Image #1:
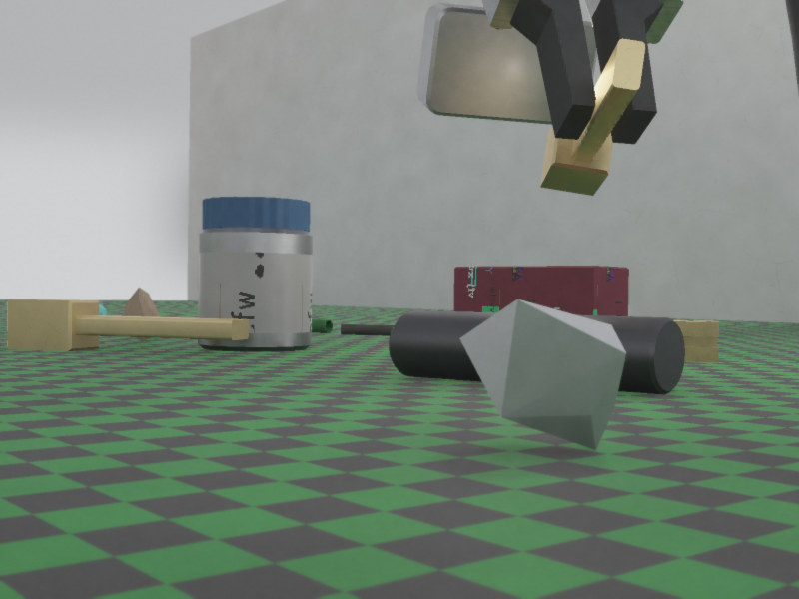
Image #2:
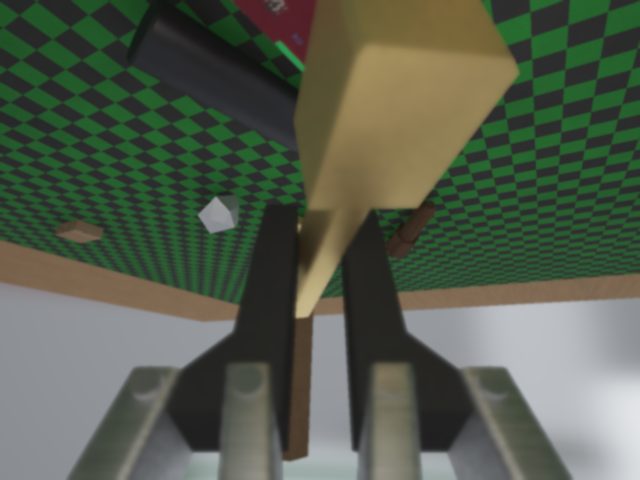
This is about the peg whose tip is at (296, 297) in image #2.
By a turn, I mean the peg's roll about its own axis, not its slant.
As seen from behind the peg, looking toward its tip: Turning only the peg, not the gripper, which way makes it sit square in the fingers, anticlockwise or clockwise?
Clockwise

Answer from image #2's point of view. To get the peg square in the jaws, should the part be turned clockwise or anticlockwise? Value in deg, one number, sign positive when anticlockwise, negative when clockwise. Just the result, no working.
-9

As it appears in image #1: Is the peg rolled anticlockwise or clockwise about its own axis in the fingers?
Clockwise
